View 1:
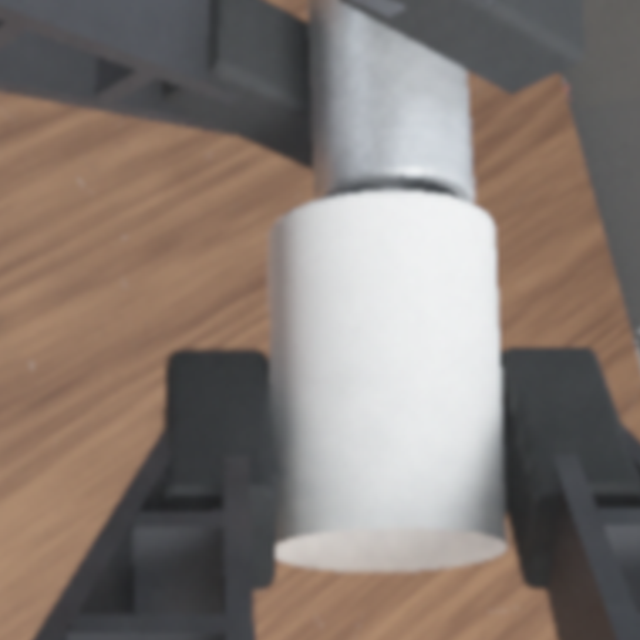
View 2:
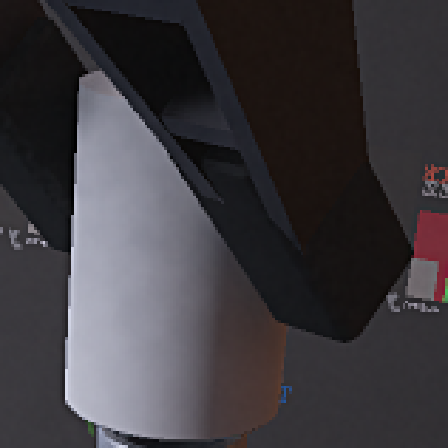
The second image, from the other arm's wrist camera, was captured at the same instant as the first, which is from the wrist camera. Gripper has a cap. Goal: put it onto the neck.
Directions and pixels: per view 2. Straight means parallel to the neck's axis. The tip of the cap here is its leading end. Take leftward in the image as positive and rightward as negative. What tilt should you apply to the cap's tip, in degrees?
-2°
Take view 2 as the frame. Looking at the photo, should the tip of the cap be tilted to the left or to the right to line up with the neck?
To the right.
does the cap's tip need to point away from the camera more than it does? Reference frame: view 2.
yes
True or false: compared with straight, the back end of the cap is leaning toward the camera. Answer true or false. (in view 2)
false
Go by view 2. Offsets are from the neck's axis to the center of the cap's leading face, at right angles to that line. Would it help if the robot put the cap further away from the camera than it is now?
Yes
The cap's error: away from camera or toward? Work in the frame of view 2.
Toward the camera.
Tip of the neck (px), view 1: [393, 205]
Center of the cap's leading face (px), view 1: [379, 232]
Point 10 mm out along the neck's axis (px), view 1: [398, 312]
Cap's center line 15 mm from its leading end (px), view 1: [384, 399]
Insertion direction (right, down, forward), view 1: [-0.01, -0.96, 0.28]
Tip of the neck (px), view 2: [172, 425]
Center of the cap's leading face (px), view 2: [170, 401]
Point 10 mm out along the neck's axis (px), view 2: [176, 323]
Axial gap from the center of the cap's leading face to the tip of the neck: 3 mm
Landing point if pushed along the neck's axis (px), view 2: [169, 435]
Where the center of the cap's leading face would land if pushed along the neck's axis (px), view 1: [378, 196]
